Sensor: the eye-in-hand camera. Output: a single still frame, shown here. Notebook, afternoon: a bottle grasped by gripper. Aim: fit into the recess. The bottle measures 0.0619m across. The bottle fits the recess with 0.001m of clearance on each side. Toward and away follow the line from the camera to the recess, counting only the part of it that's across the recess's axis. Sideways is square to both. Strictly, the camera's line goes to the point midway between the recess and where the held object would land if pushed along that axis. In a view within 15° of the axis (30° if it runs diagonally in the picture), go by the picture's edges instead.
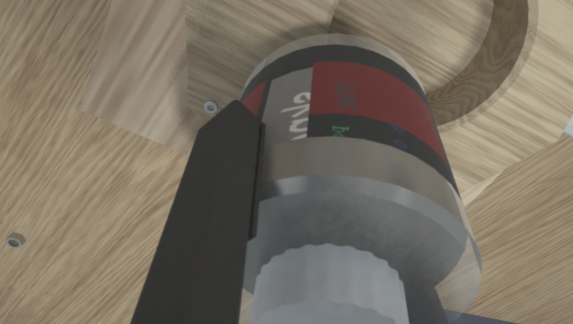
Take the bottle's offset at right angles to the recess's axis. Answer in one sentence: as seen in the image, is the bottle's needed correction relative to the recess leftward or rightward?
Its needed correction is rightward.

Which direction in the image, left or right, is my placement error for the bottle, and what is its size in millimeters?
Left, 37 mm

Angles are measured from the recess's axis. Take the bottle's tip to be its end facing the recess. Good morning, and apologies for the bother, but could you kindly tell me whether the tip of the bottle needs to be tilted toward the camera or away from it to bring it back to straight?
Away

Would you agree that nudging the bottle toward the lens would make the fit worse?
No

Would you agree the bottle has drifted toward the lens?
No

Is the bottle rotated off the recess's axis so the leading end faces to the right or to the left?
right

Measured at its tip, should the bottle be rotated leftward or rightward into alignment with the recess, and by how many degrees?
Leftward, 7°
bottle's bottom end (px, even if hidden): [330, 120]
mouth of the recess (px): [427, 46]
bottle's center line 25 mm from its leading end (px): [330, 168]
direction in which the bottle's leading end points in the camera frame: [0.09, -0.62, 0.78]
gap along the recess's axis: 8 mm
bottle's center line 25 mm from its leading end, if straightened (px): [339, 162]
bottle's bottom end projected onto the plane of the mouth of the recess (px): [328, 110]
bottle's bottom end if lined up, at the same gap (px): [434, 54]
